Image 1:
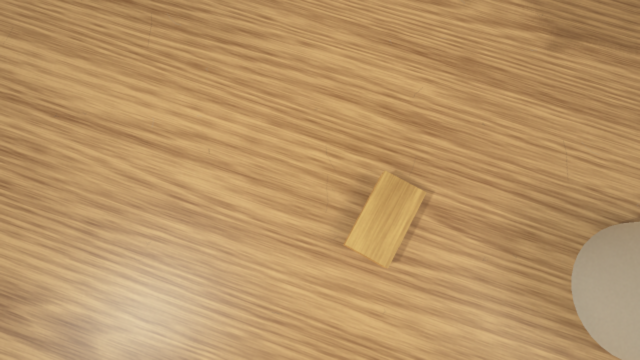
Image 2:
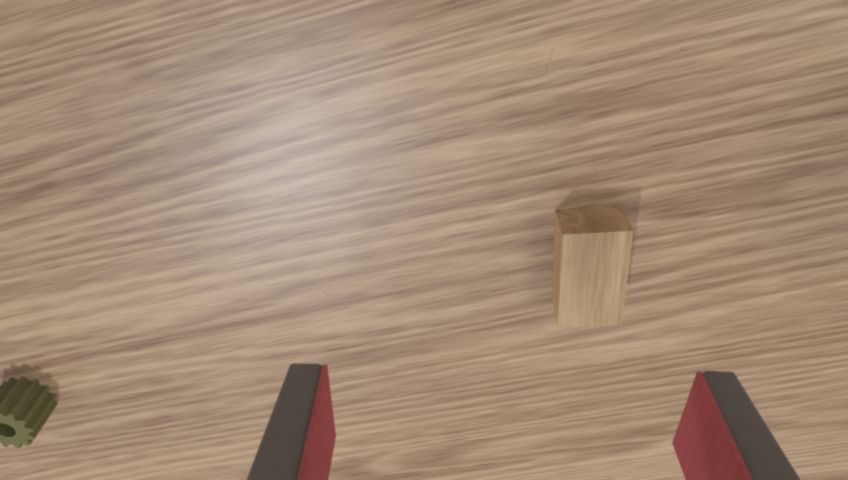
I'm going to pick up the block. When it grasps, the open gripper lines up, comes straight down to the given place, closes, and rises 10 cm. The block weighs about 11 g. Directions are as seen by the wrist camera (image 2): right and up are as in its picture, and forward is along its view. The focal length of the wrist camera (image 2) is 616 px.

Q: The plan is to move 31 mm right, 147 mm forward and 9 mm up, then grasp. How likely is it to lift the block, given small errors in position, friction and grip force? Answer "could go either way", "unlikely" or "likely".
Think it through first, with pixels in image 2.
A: Open fingertips: (470, 276) and (600, 278)
Their height above the table: 10 mm
Way in: a finger hits the block at (608, 273).
Answer: unlikely

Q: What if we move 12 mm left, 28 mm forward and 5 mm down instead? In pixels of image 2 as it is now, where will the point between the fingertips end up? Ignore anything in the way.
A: (419, 392)

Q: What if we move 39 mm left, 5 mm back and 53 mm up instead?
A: (213, 8)

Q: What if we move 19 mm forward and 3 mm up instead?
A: (491, 357)

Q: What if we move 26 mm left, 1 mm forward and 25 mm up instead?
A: (318, 229)

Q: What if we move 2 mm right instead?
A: (523, 405)

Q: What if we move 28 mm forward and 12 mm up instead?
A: (486, 300)

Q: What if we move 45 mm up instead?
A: (506, 81)
